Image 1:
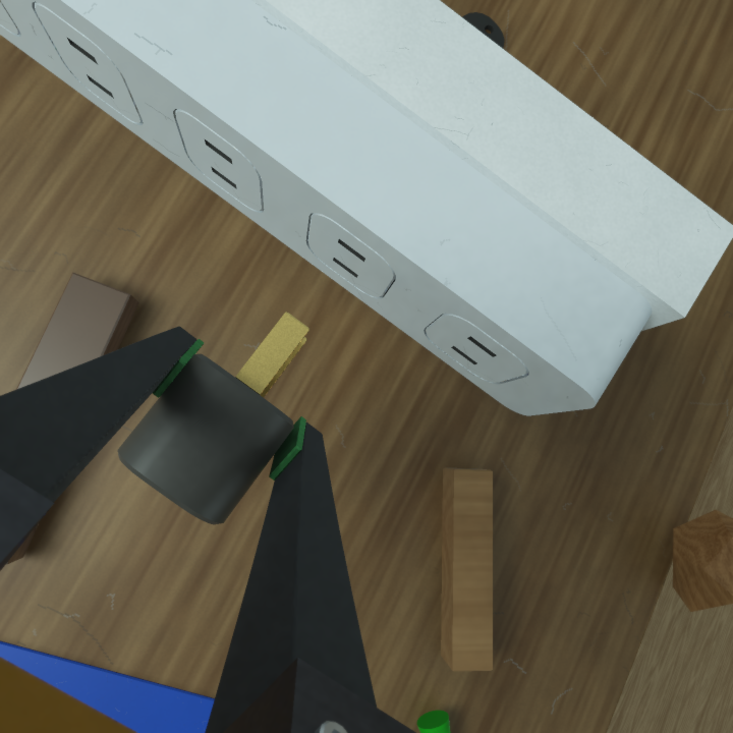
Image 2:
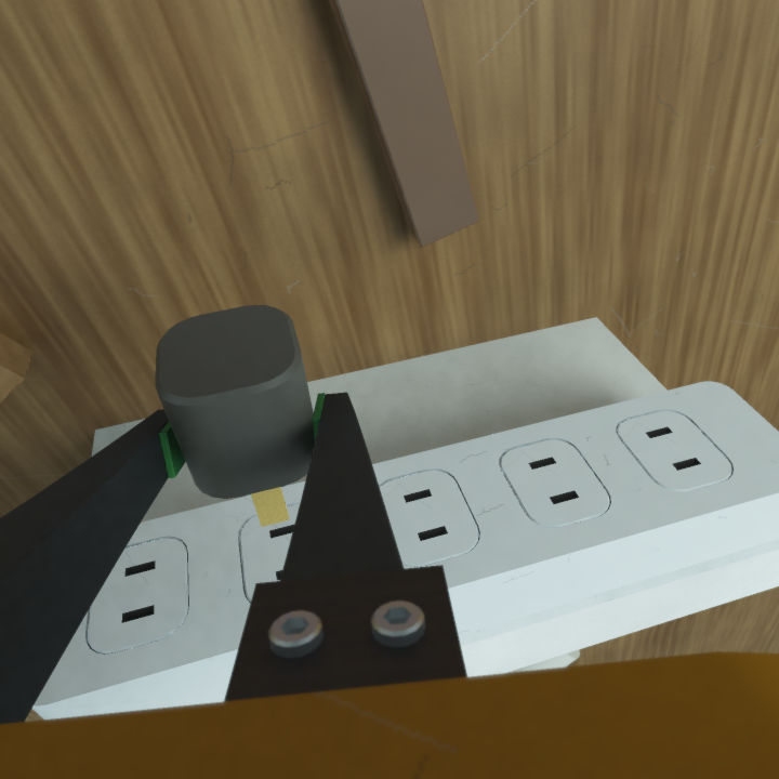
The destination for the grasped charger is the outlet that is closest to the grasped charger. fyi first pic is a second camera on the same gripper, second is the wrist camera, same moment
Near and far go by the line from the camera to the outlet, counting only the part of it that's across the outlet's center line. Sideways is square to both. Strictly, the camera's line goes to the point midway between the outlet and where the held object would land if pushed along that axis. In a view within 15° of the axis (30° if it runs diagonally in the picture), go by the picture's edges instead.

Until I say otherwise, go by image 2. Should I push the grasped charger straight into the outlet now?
Yes. It's lined up and straight, so slide it straight in.
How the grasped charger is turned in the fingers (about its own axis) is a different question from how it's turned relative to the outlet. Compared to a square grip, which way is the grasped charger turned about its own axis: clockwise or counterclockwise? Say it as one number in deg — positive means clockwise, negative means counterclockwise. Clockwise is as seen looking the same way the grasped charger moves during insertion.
-11
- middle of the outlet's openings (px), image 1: (348, 259)
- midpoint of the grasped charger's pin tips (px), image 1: (297, 326)
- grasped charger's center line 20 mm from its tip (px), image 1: (243, 397)
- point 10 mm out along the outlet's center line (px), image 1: (323, 292)
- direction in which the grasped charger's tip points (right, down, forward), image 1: [0.58, -0.80, 0.19]
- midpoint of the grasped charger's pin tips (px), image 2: (272, 500)
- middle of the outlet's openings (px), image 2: (287, 550)
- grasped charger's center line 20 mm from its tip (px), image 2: (253, 439)
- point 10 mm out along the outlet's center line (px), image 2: (280, 526)
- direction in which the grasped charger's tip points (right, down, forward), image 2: [0.07, 0.76, 0.65]
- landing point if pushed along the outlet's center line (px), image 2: (287, 550)
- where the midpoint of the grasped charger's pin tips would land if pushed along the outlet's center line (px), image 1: (348, 259)
